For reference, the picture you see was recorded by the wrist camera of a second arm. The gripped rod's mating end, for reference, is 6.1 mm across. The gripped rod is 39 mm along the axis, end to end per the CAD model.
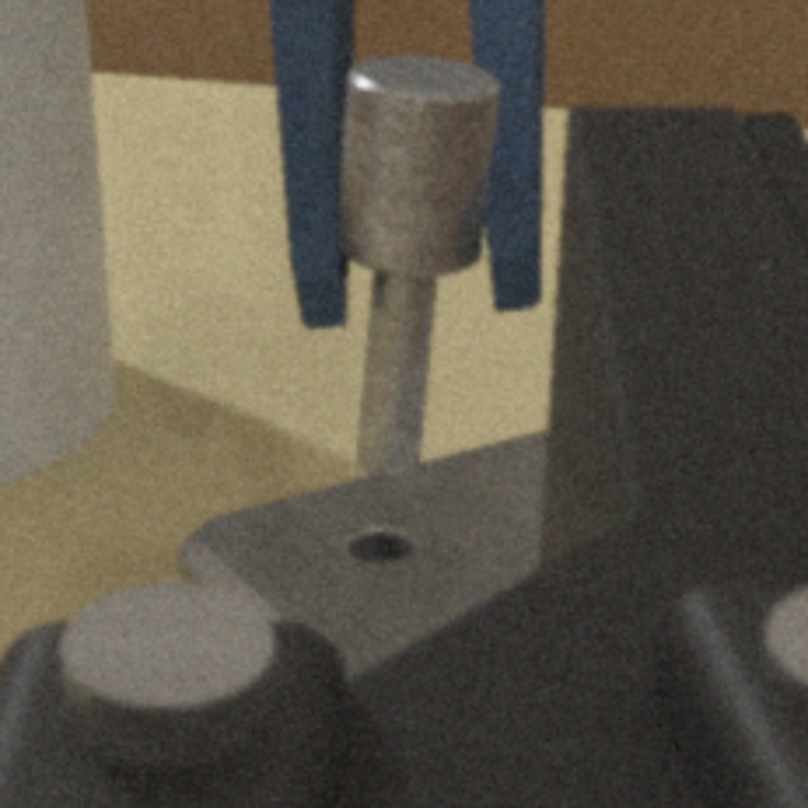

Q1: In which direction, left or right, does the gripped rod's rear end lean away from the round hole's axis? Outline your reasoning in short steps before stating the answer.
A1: Leading end at (387, 469)
30 mm back along its center line: (415, 170)
If it were straight, that would be at (380, 170)
The difference has a component of 35.1 px right
At about 10.96 px/mm, that's 35.1 / 10.96 = 3.2 mm
Its rear end leans asin(3.2 / 30) = 6° that way, so its leading end points left
Answer: Right

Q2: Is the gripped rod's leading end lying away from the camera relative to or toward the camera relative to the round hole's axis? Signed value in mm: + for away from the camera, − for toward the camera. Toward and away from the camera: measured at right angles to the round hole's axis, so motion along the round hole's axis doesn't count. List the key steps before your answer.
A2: Leading end at (387, 469), round hole at (380, 544)
Gap along the axis ≈ 7.0 mm
Pushed straight in, it lands at (388, 535)
Its miss has a component of 8.6 px away from the camera
Scale that way ≈ 4.91 px/mm
Offset = 8.6 / 4.91 = 1.8 mm
Answer: +1.8
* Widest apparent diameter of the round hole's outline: 67 px
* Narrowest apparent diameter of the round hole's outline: 32 px
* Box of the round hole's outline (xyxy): [347, 528, 414, 560]
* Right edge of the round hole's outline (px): (414, 543)
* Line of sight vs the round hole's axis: 62 degrees
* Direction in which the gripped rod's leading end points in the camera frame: [-0.07, 0.96, 0.29]
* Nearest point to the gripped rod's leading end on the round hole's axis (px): (379, 477)
